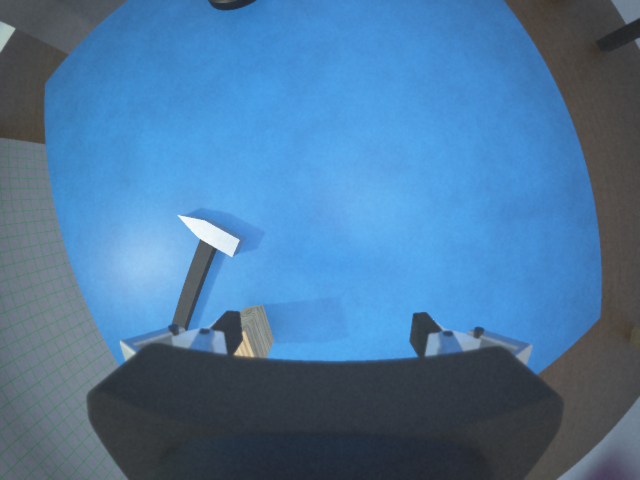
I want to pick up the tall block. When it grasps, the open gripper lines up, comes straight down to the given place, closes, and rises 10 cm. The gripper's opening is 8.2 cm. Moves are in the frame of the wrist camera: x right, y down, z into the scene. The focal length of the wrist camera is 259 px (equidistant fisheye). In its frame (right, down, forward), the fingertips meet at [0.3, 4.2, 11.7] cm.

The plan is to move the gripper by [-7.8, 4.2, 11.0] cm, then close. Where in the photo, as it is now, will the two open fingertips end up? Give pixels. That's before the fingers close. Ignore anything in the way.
[201, 324] and [282, 331]

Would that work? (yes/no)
yes

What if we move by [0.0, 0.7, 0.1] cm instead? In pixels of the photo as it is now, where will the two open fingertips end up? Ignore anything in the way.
[243, 339] and [408, 340]

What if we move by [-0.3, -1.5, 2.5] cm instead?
[248, 287] and [392, 289]
